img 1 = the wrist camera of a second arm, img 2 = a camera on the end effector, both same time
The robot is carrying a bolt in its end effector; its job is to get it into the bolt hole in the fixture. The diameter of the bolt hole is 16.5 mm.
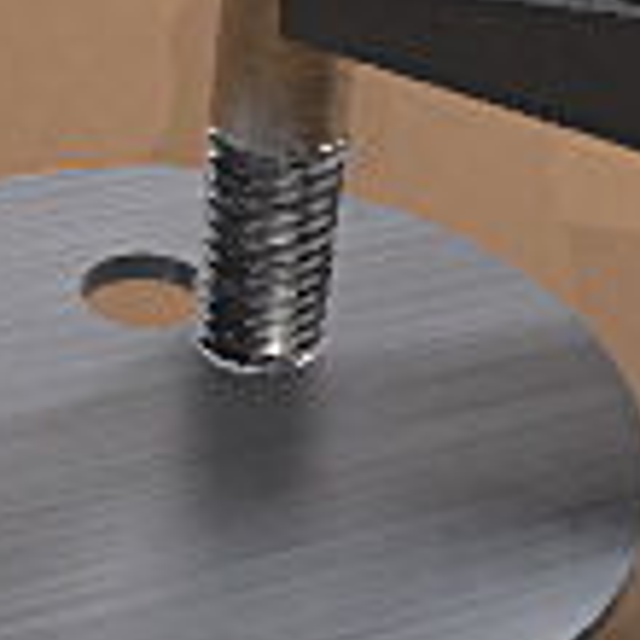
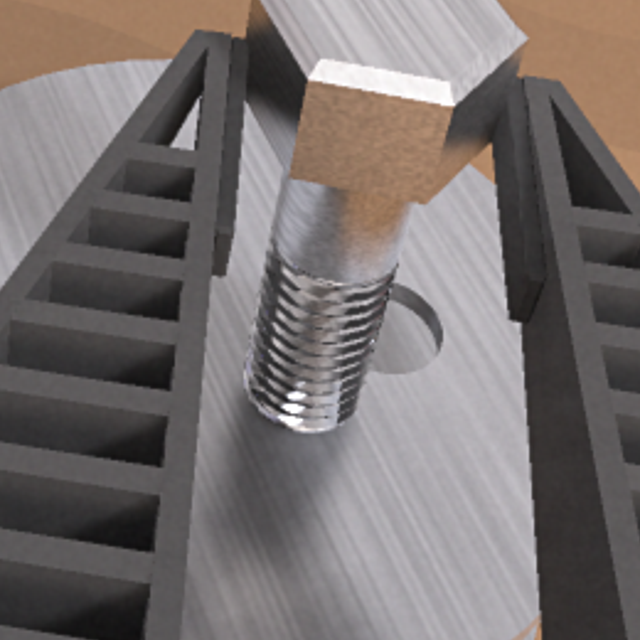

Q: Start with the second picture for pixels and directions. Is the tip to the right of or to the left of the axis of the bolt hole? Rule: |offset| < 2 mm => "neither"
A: left

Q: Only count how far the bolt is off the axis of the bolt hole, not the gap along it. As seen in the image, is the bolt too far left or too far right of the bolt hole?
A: Too far left

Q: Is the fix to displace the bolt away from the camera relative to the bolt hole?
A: Yes

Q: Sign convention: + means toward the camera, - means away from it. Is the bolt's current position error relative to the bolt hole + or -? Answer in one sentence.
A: The error is +.

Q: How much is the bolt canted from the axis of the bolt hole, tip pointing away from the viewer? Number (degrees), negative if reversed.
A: 1
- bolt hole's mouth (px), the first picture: (147, 290)
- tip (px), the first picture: (255, 340)
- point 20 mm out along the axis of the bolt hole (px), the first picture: (155, 148)
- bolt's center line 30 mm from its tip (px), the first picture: (279, 118)
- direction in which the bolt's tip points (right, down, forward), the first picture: [-0.07, 0.81, 0.58]
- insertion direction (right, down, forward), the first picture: [-0.06, 0.82, 0.56]
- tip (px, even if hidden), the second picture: (301, 384)
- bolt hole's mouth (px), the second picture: (383, 325)
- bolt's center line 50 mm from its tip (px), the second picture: (365, 113)
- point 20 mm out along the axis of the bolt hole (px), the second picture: (412, 227)
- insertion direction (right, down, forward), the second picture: [-0.07, 0.77, 0.63]
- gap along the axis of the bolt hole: 1 mm
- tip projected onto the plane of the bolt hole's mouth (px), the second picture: (299, 391)
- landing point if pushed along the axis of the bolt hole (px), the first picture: (254, 349)
